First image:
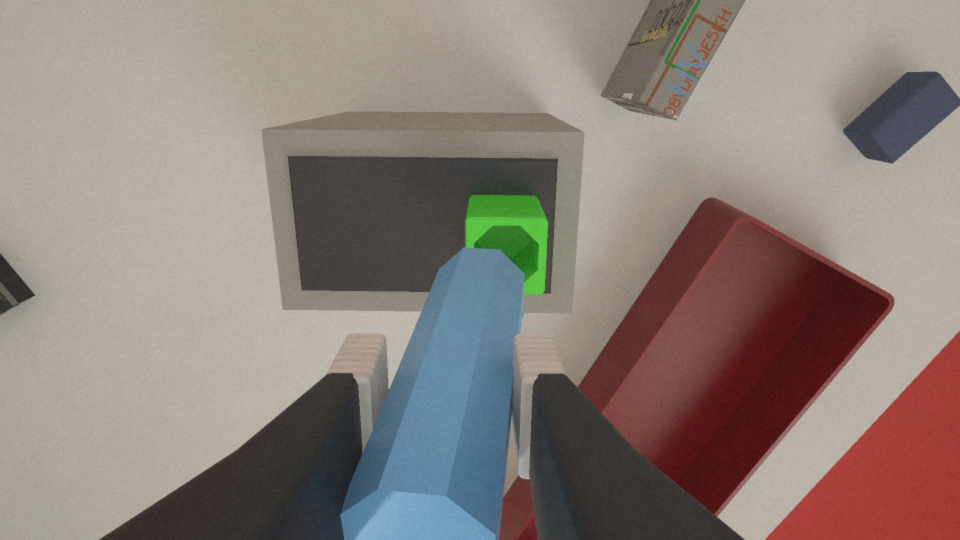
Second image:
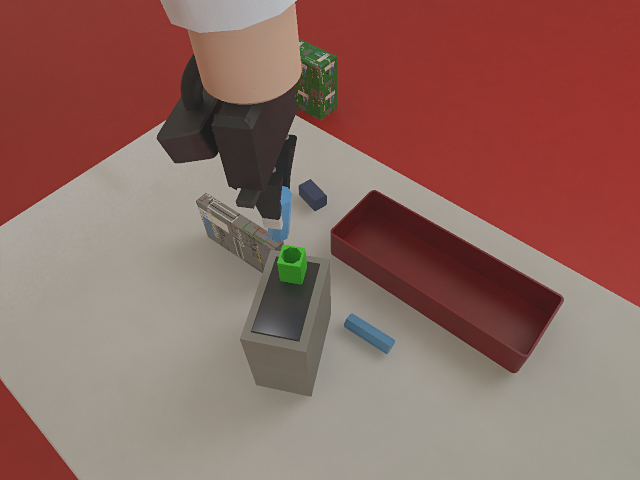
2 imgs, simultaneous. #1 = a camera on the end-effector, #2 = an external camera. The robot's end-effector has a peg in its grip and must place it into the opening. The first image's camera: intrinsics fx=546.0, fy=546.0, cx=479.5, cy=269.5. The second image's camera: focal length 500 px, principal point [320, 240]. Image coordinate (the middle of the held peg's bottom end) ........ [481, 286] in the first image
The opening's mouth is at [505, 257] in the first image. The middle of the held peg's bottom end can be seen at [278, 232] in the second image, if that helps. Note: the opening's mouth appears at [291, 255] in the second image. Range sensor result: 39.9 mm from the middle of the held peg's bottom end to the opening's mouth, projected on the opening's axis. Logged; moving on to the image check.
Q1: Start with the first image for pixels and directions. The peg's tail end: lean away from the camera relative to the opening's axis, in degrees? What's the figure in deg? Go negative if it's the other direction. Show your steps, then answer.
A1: If it were straight, the peg would be seen about 21° from end-on
It's seen about 30° from end-on
Its tail end leans 30 - 21 = 9° farther from the camera, so its tip points closer to the camera
Final answer: 9
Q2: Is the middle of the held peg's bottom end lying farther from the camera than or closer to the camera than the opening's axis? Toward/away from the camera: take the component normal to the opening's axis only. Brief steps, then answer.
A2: The first image: tip at [481, 286], opening at [505, 257]
The second image: tip at [278, 232], opening at [291, 255]
Let g be the gap along the axis, d the offset away from the first image's camera, and s the offset to the right in the first image
s ≈ -5.8 mm
In the first image it looks 5.4 mm out along the axis: 0.3 g + 0.95 d + 0.06 s = 5.4
In the second image it looks 20.3 mm out along the axis: 0.58 g - 0.25 d + 0.78 s = 20.3
Solving: g = 40.0 mm, d = -6.6 mm
Final answer: closer
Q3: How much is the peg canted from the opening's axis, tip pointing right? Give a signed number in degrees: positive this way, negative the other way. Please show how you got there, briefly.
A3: Tip at [481, 286]
50 mm back along its center line: [430, 493]
If it were straight, that would be at [475, 445]
The difference has a component of 49.9 px left
At about 8.71 px/mm, that's 49.9 / 8.71 = 5.7 mm
Its tail end leans asin(5.7 / 50) = 7° that way, so its tip points right
Final answer: 7
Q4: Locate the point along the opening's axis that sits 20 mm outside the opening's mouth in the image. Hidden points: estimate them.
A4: [508, 282]
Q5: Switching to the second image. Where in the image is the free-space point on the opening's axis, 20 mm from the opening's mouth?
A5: [289, 242]
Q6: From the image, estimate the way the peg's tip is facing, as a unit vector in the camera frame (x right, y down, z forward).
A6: [-0.09, 0.48, 0.87]
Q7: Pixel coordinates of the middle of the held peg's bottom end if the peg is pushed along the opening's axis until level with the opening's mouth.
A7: [282, 259]
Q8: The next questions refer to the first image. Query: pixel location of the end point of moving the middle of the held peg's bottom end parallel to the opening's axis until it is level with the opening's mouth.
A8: [483, 234]
